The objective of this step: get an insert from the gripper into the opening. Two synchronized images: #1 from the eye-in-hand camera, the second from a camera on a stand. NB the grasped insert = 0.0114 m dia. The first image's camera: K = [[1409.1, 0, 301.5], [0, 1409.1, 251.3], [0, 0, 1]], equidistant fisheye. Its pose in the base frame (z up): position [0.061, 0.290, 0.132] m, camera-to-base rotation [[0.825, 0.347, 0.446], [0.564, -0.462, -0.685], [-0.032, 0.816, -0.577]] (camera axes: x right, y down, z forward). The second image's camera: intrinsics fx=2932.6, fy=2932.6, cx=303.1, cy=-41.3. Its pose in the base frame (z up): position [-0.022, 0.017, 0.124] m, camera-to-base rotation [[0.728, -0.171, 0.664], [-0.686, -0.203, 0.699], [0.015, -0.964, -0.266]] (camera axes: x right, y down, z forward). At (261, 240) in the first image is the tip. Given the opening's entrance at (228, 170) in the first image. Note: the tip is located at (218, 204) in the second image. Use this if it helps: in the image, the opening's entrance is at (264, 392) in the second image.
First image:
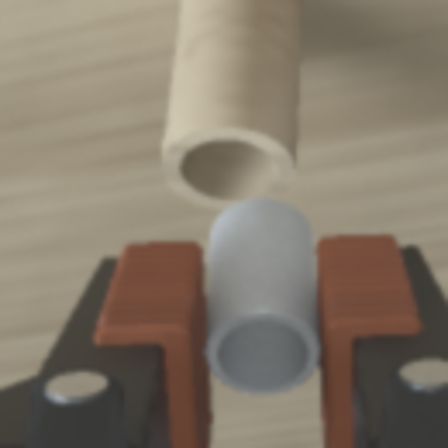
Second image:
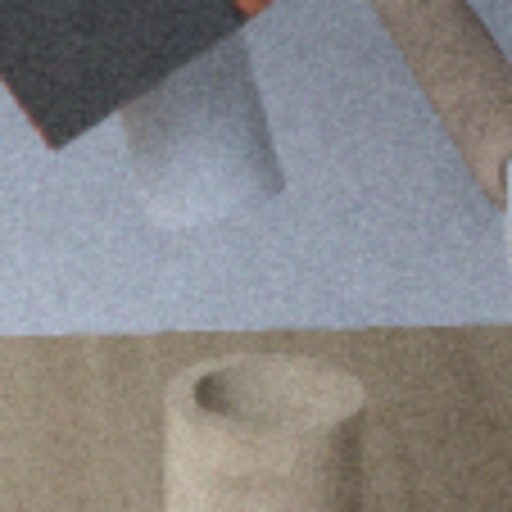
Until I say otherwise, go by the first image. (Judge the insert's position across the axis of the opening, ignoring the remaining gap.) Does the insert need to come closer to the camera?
No.
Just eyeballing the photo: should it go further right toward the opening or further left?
It should go further left.
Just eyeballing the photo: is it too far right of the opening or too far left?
It's too far right.
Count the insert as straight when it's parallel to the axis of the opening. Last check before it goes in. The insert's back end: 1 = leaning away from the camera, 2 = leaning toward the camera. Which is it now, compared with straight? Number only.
2
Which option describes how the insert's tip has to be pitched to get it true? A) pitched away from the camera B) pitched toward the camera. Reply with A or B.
B
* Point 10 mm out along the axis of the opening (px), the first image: (223, 239)
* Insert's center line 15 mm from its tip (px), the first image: (262, 329)
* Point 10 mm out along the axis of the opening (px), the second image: (266, 275)
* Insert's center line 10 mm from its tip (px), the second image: (184, 86)
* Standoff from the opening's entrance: 13.8 mm
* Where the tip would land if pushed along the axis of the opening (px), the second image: (216, 363)
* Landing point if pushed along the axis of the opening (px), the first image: (267, 143)
